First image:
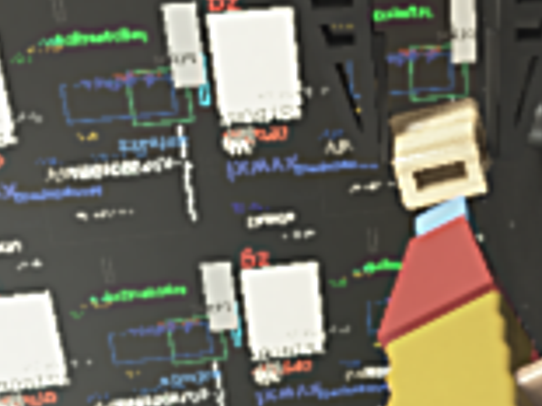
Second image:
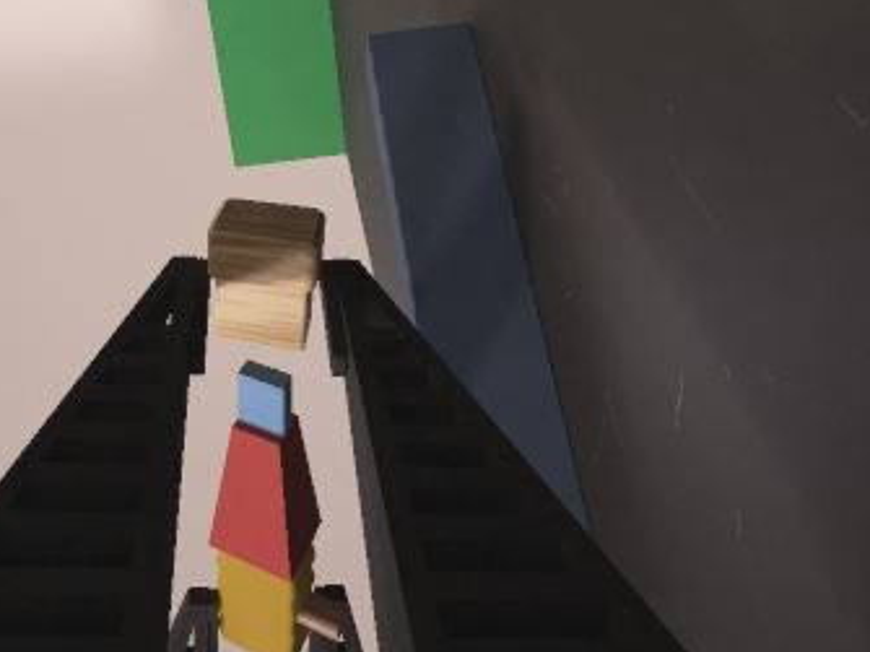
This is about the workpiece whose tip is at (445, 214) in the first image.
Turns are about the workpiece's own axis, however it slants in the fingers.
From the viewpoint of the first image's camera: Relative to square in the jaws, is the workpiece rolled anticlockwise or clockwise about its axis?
Anticlockwise
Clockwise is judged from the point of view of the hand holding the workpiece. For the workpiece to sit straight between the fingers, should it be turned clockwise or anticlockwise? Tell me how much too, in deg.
Clockwise, 30°
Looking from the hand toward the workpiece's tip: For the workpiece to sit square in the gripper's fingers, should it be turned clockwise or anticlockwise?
Clockwise
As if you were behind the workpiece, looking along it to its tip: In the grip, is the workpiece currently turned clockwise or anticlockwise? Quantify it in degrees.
Anticlockwise, 30°
